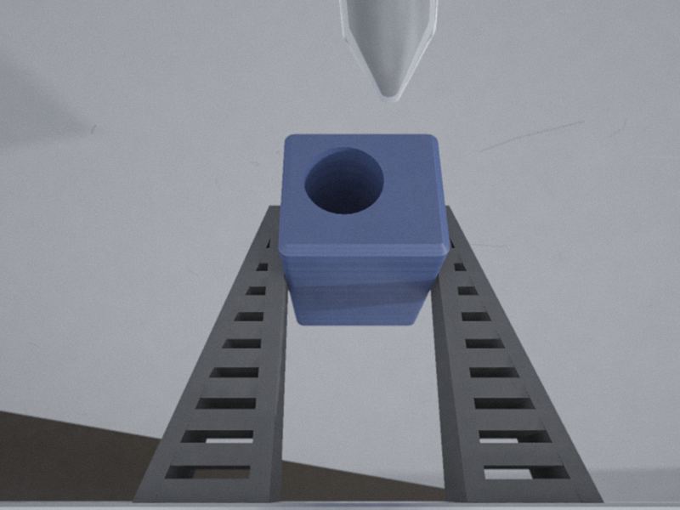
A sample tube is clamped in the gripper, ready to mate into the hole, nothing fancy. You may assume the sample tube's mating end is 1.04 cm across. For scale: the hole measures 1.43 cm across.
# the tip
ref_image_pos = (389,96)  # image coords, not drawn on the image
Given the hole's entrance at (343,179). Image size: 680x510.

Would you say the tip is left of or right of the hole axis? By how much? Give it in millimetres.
right, 5.8 mm
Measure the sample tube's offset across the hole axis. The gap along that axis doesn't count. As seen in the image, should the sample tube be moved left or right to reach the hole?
Left
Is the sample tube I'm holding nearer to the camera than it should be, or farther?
It's nearer than it should be.
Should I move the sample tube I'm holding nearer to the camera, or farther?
I should move it farther.
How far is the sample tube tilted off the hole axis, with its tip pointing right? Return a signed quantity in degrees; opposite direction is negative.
+6
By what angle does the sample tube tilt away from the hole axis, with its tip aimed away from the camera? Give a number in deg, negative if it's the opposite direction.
-8
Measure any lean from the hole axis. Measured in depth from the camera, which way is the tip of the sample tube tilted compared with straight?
Toward the camera
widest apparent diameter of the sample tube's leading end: 20 px
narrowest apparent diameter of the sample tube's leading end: 13 px
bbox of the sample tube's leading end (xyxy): [379, 90, 399, 103]
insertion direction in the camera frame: [0.00, 0.43, 0.90]
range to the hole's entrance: 8.7 cm
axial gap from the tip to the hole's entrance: 24.7 mm
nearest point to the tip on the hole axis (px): (346,72)
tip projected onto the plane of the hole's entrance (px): (375,199)
